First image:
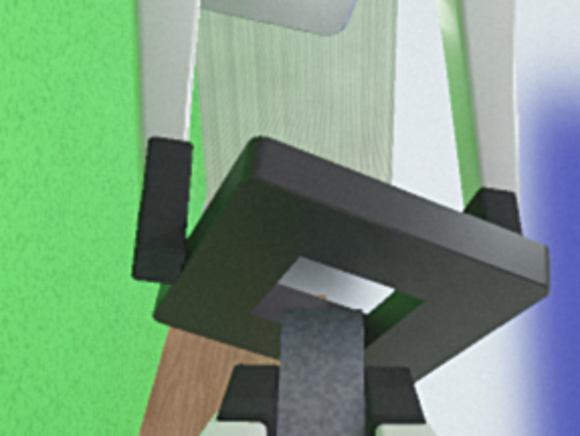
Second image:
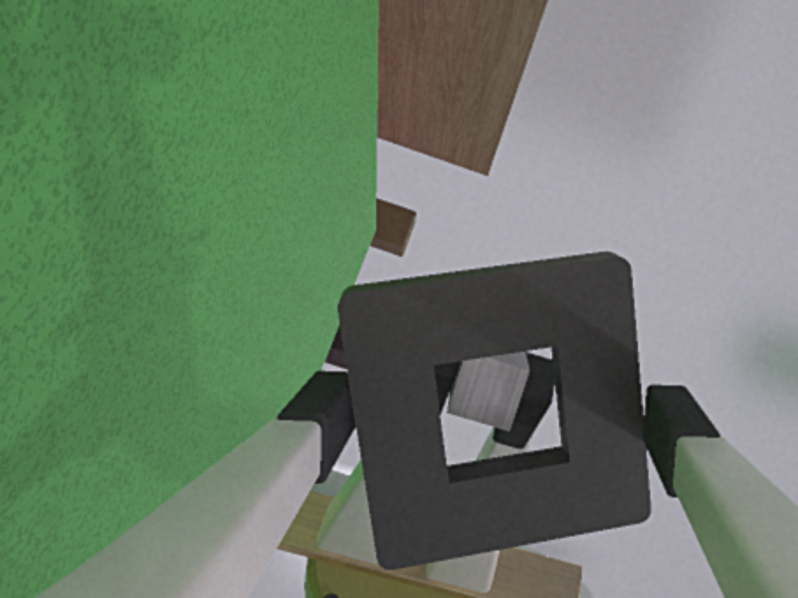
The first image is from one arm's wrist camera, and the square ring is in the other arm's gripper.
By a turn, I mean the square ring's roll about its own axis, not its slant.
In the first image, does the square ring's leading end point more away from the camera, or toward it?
toward
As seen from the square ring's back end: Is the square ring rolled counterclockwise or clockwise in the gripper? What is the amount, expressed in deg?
9° counterclockwise
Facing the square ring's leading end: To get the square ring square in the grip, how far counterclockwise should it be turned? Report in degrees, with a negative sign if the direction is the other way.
+9
